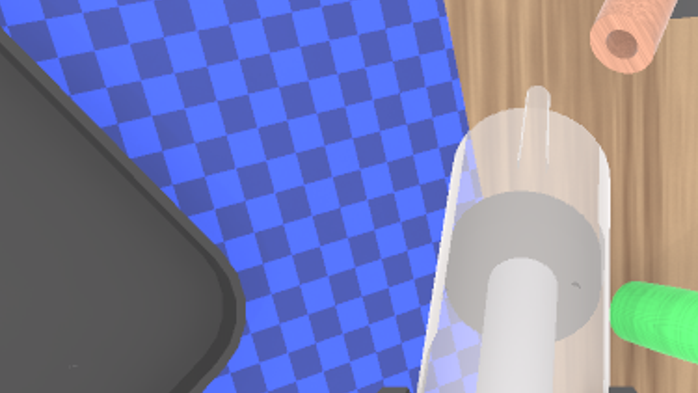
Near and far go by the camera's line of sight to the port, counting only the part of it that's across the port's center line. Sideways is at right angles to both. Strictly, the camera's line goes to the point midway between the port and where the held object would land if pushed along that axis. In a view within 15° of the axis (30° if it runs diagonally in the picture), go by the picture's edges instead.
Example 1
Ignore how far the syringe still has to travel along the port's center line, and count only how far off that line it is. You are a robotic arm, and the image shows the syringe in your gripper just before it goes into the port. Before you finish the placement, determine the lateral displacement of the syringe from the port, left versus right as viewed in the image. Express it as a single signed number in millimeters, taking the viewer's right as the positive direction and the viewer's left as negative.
-7.5 mm

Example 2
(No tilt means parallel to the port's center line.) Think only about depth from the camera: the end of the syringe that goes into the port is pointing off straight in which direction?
Away from the camera

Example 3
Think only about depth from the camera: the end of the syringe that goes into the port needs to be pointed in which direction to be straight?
Toward the camera

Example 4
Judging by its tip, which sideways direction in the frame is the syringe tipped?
Left

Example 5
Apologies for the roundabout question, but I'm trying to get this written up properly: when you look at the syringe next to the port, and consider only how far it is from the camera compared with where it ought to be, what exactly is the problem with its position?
It's too far from the camera
